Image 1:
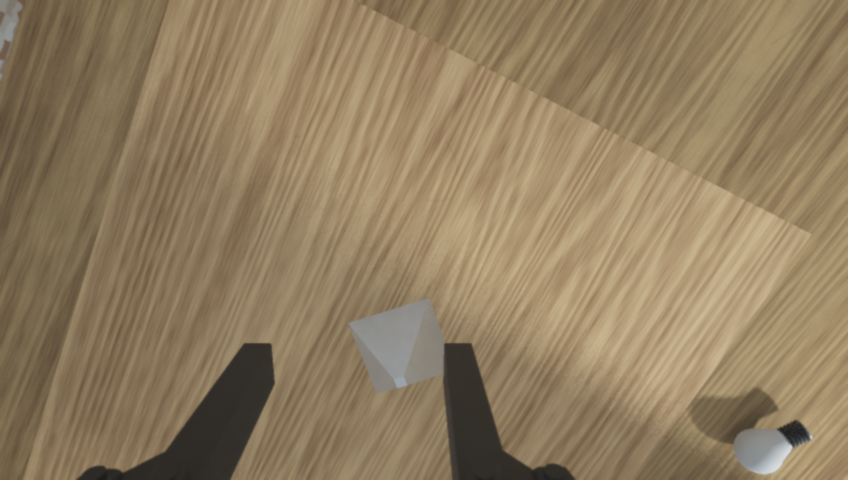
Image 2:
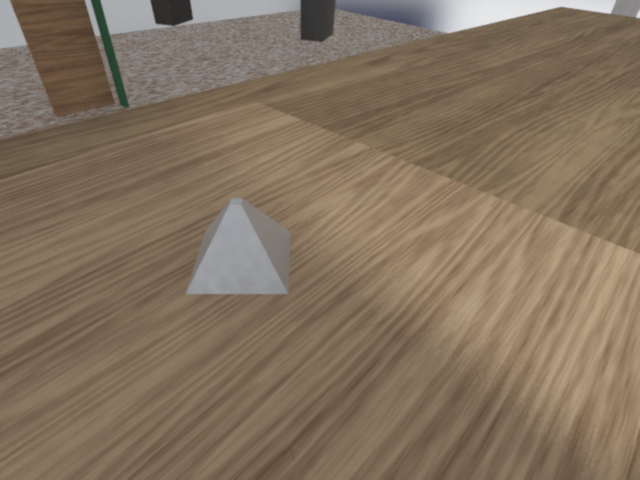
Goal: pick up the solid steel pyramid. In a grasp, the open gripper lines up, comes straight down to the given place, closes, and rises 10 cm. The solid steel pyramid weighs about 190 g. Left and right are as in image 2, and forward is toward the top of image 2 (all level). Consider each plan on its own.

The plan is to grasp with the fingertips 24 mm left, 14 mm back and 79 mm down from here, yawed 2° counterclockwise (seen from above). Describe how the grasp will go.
A finger hits the solid steel pyramid on the way in.

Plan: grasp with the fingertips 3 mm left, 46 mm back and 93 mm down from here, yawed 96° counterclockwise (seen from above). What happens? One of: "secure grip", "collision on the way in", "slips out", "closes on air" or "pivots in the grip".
collision on the way in
